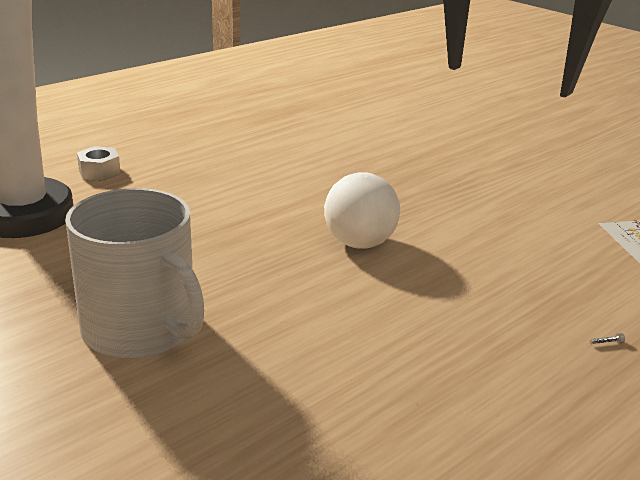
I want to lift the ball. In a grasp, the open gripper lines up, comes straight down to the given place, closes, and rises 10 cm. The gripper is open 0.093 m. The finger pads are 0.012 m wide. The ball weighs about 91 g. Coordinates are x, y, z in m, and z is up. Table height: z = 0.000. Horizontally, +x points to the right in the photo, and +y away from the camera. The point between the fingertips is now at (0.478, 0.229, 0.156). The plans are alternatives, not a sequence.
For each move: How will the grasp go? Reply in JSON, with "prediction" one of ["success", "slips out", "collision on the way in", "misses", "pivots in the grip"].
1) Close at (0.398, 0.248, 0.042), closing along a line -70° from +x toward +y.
{"prediction": "slips out"}
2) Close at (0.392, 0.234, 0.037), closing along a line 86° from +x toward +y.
{"prediction": "slips out"}
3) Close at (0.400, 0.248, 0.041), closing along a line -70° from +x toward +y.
{"prediction": "slips out"}
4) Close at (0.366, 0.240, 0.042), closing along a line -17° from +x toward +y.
{"prediction": "success"}
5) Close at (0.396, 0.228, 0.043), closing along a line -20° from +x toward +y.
{"prediction": "collision on the way in"}
